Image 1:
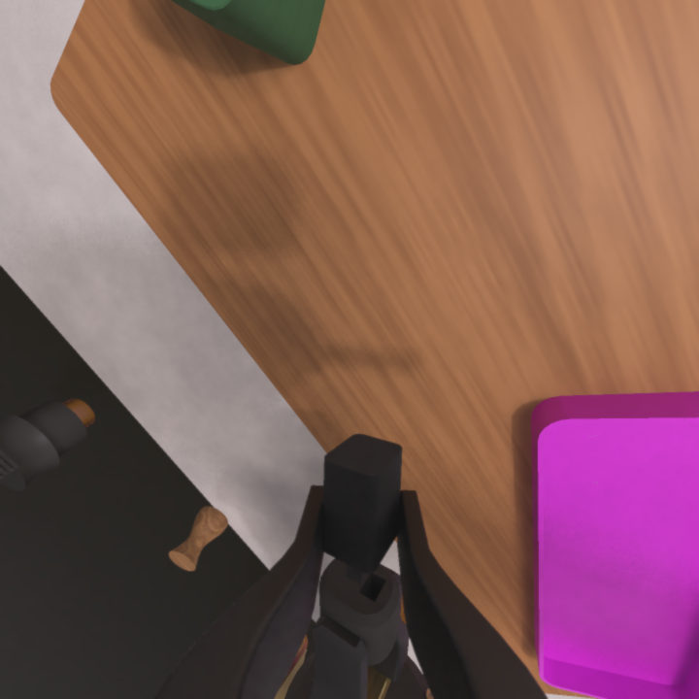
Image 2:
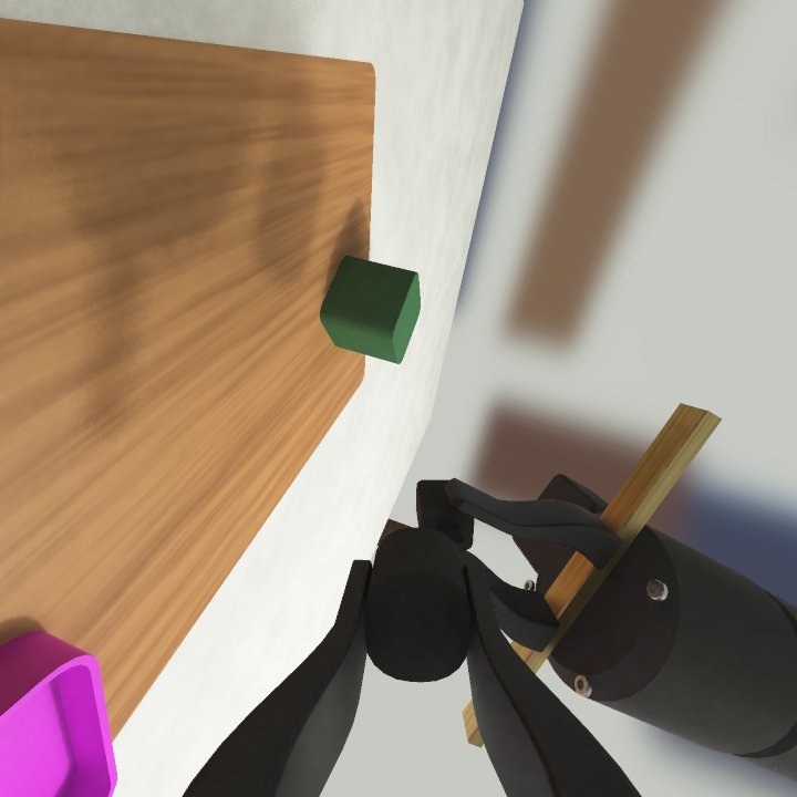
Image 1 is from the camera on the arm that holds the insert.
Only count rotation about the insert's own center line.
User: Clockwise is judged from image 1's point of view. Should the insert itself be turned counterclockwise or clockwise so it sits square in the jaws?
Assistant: counterclockwise
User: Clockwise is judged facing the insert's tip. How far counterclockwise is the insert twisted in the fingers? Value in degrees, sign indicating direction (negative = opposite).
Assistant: 28
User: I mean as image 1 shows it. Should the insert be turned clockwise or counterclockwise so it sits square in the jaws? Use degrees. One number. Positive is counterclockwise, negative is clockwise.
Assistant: 28
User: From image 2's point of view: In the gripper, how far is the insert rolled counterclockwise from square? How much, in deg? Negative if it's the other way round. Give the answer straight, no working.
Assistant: 28
